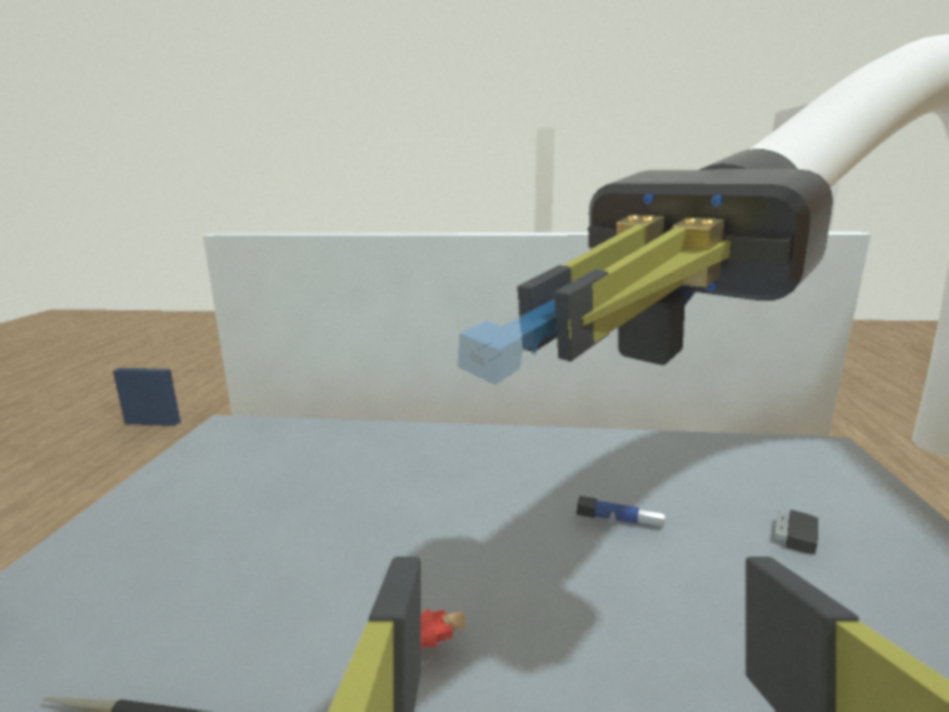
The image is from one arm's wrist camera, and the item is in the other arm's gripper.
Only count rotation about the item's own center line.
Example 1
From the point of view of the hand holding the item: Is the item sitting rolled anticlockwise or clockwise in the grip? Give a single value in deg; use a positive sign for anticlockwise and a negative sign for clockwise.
10
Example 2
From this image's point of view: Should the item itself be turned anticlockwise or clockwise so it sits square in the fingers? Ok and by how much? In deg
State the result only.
anticlockwise, 10°
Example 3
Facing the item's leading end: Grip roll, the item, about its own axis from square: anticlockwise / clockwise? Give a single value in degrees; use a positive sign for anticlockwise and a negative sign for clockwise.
-10
